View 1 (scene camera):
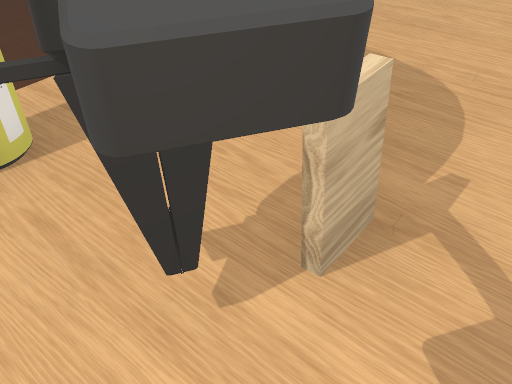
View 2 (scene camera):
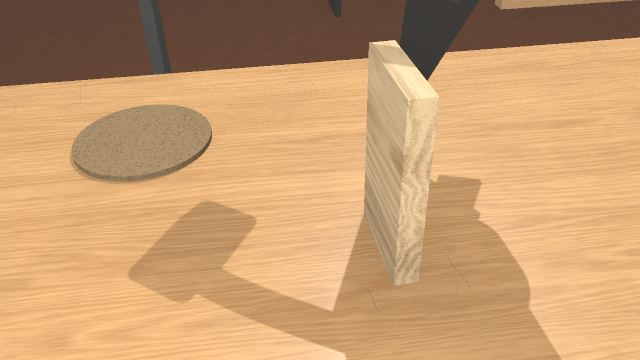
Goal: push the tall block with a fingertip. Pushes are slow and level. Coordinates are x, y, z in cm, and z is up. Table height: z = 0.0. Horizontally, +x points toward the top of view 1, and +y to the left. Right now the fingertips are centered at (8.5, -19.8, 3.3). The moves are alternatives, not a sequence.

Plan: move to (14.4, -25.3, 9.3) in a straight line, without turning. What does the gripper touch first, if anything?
Nothing

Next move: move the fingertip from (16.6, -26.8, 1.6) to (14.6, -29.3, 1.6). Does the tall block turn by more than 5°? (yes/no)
yes

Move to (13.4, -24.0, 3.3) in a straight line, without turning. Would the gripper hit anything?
No.

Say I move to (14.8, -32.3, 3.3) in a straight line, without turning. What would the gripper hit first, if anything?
The tall block
